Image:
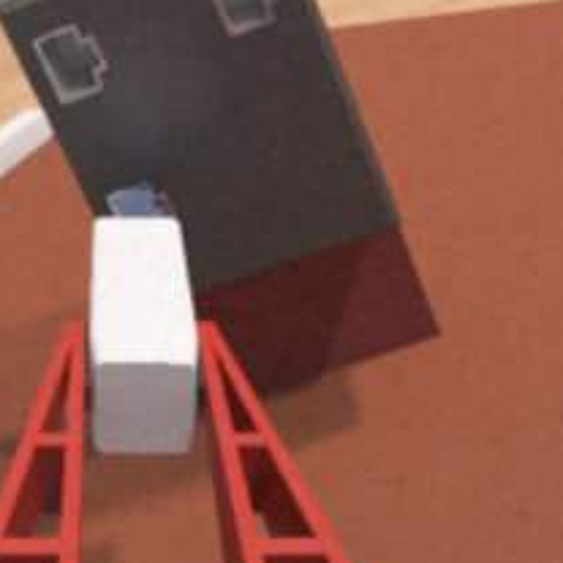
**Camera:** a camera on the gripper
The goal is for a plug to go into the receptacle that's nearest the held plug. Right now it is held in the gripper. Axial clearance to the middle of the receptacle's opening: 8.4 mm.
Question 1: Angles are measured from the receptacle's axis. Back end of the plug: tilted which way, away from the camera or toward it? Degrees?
Toward the camera, 3°

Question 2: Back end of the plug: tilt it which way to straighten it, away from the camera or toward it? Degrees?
Away from the camera, 3°

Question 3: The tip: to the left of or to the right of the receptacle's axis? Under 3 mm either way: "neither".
neither

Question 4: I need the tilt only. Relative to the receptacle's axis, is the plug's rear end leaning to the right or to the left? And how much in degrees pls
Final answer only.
3° right

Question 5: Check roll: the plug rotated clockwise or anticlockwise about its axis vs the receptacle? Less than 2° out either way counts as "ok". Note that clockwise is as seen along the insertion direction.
clockwise

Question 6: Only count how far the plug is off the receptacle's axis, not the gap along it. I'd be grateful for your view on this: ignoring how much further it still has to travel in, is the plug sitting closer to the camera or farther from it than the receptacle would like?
closer

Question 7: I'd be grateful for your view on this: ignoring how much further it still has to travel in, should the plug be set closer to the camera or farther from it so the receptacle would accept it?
farther

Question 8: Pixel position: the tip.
(133, 219)

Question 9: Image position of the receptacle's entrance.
(140, 218)

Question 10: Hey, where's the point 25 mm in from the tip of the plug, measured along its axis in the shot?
(137, 289)

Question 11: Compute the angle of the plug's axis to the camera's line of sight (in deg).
26

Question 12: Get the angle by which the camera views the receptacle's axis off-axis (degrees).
28

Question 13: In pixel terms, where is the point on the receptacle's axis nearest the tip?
(140, 240)

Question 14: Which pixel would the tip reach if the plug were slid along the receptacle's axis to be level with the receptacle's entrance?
(134, 198)

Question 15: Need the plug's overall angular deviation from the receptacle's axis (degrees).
4
